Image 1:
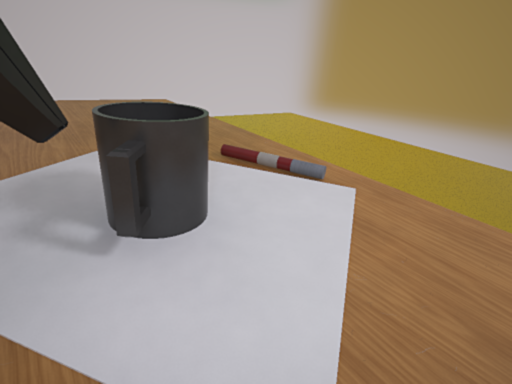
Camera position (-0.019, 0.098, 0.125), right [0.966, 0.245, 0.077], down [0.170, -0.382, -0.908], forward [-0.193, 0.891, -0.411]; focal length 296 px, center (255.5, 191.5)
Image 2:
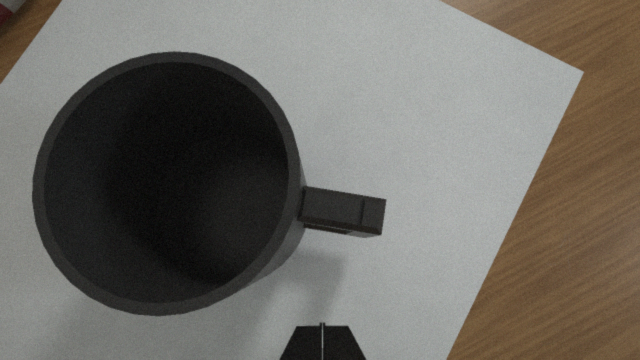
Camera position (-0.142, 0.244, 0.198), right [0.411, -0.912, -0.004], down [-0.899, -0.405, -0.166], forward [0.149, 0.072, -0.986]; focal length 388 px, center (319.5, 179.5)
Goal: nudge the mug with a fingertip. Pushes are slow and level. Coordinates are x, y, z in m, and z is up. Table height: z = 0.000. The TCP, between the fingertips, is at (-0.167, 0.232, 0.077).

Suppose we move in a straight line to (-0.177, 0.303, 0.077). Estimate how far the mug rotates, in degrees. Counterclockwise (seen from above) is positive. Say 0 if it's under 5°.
-34

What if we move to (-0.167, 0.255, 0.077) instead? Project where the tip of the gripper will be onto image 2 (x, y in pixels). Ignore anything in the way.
(252, 306)

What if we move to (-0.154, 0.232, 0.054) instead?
(337, 288)
